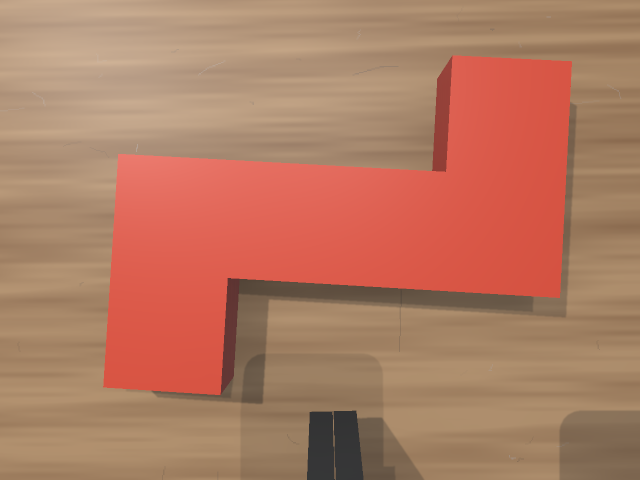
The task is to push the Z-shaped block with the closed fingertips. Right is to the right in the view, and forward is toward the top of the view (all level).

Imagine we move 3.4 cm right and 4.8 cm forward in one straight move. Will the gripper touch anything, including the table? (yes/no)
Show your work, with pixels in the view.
Path of the gripper's tip: (333, 431) to (475, 230)
Height above the table: 1.0 cm to 1.0 cm
After 3.4 cm, a finger hits the Z-shaped block at (442, 289).
Answer: yes

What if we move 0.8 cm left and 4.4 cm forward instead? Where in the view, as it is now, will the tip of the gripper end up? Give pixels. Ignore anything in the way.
(299, 245)

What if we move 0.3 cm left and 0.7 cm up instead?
(318, 444)

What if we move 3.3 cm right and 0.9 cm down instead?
(462, 418)
